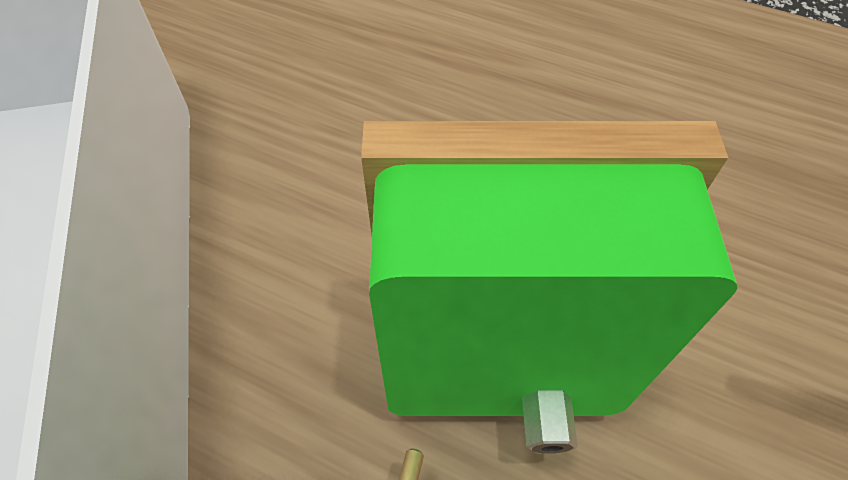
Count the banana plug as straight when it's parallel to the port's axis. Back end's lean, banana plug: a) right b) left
b

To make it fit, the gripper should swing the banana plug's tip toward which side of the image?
Left

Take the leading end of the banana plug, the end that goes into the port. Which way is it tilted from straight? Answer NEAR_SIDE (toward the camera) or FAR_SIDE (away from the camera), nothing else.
FAR_SIDE

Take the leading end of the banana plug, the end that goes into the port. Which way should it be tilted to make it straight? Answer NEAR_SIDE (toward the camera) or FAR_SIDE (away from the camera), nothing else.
NEAR_SIDE

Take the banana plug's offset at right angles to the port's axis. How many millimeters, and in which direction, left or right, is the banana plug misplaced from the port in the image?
29.4 mm, left

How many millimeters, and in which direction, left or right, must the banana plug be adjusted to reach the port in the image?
29.4 mm, right
